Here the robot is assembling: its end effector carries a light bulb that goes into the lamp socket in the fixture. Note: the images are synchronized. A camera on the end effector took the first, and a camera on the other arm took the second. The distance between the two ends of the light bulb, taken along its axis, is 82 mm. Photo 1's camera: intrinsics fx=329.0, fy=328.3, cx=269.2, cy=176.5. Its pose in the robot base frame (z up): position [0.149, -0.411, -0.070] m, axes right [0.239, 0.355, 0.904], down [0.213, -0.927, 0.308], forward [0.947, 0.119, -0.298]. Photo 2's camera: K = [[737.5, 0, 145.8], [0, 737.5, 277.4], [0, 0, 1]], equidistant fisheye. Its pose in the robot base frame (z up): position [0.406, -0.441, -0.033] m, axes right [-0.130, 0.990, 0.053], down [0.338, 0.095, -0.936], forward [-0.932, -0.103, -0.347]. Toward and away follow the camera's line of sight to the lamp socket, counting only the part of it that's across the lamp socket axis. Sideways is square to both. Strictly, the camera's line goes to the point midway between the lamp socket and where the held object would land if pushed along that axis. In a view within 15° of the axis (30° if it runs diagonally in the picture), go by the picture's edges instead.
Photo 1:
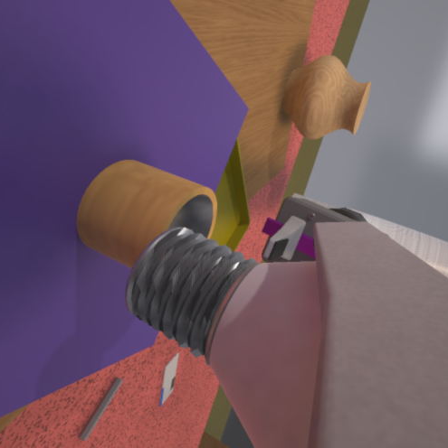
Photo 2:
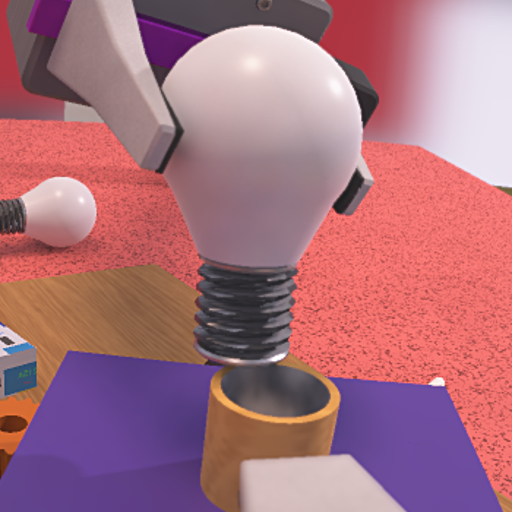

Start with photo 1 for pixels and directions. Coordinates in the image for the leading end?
(161, 269)
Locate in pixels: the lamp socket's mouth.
(189, 235)
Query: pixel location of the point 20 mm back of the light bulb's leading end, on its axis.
(222, 302)
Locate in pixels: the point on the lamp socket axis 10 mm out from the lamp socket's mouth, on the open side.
(216, 247)
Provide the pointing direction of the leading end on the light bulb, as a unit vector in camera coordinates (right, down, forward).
[-0.87, -0.31, 0.37]
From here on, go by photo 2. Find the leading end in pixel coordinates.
(240, 350)
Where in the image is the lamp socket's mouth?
(275, 388)
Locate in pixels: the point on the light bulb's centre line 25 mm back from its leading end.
(248, 257)
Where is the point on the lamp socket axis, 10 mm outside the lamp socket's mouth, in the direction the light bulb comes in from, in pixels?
(280, 352)
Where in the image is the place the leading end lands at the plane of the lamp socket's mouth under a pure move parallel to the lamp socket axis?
(239, 360)
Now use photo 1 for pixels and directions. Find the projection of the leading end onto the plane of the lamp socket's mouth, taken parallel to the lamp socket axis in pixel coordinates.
(152, 264)
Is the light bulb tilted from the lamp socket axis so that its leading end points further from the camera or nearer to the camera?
further
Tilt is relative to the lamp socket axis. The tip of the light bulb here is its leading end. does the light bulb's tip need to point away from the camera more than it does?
no
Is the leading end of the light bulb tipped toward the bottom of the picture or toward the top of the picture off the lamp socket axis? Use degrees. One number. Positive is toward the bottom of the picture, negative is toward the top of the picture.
-2
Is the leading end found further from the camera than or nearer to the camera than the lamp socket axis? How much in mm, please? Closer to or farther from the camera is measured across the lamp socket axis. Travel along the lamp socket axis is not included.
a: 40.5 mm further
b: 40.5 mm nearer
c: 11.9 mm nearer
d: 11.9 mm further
c
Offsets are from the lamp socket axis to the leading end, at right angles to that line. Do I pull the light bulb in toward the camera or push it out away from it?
Push it out away from the camera, 11.9 mm.
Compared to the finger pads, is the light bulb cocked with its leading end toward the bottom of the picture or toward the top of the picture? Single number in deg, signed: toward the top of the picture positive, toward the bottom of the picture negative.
12
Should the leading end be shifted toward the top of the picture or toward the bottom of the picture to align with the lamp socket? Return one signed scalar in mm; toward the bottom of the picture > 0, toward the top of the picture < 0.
-11.8
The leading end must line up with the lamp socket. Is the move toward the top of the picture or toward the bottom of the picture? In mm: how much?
up, 11.8 mm
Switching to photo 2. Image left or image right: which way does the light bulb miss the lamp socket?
Image left
